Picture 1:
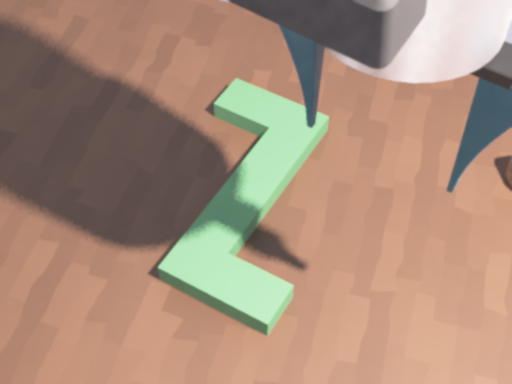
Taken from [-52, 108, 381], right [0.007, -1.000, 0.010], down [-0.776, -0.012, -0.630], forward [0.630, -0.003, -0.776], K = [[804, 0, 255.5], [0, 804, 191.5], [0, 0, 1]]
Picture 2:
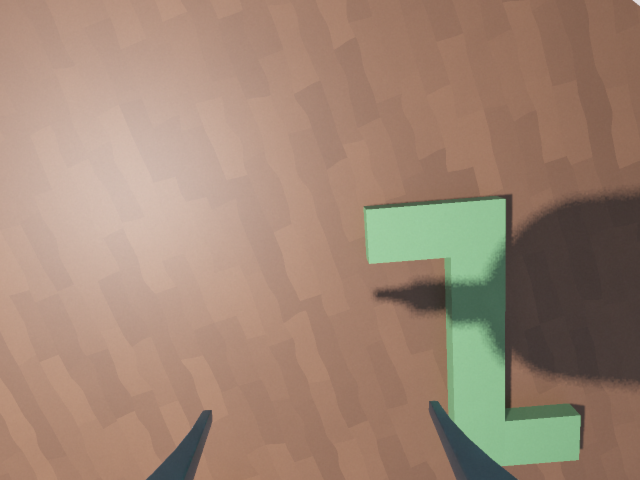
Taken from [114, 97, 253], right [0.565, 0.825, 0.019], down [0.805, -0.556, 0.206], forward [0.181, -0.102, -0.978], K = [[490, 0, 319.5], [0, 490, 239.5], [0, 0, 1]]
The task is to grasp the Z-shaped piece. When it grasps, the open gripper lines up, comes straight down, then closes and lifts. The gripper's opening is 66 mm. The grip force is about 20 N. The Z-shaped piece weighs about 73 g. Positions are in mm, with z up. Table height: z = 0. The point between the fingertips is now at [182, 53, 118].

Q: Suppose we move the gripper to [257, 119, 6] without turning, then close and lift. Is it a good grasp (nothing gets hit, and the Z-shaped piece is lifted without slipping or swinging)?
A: Yes
